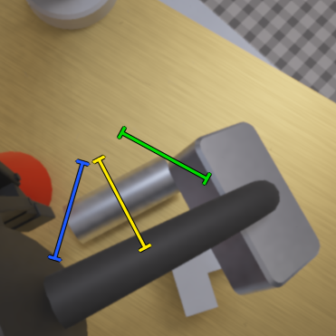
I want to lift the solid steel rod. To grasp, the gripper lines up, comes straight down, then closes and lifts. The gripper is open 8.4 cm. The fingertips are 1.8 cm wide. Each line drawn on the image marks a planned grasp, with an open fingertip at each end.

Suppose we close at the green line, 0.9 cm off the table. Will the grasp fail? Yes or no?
Yes
